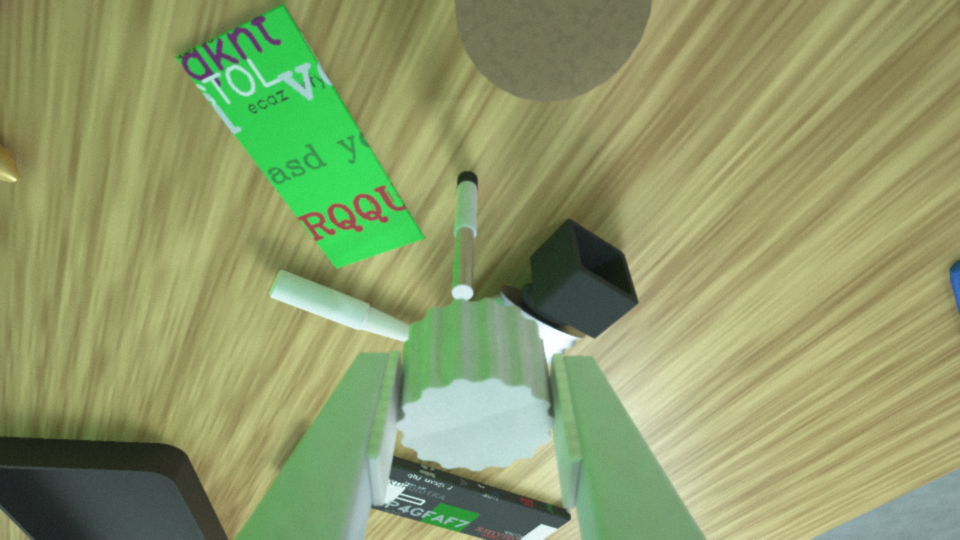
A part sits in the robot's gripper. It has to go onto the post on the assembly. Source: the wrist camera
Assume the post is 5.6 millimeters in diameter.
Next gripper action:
Tilt the part's tail end 2° left, pivoting on its leading end. Move the part 3 mm left and 4 mm to the far side. Then guide it straight on.
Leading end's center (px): [474, 348]
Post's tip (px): [462, 292]
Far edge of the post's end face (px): [462, 300]
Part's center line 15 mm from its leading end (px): [475, 401]
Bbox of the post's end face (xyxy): [452, 285, 472, 300]
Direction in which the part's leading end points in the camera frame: [-0.03, -0.65, 0.76]
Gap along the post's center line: 23 mm
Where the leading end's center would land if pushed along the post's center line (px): [475, 281]
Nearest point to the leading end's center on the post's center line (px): [459, 359]
